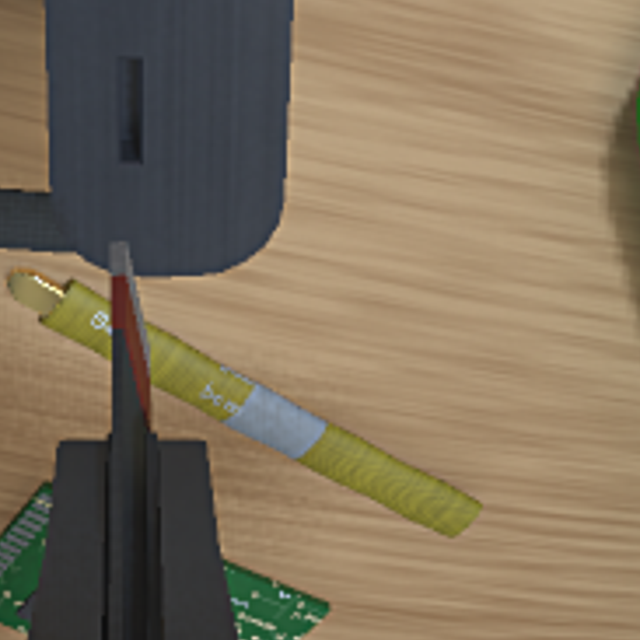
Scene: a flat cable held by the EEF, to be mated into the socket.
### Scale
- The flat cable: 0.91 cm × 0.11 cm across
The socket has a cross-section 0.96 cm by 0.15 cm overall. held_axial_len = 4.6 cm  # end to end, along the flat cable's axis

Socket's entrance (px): [129, 113]
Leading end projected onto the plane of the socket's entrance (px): [130, 129]
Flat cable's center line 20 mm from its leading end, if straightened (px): [131, 489]
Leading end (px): [130, 296]
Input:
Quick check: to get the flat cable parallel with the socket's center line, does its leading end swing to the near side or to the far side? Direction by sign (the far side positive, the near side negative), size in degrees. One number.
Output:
0
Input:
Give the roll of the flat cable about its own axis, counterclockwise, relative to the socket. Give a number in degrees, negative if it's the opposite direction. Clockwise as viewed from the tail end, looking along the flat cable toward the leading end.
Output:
10
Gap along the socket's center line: 24 mm
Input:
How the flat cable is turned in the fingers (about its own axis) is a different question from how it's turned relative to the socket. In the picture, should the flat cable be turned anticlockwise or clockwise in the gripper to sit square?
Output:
clockwise
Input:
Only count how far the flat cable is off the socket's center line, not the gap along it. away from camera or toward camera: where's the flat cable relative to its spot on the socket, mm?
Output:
away from camera, 1 mm
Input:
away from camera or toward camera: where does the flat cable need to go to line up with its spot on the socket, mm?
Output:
toward camera, 1 mm
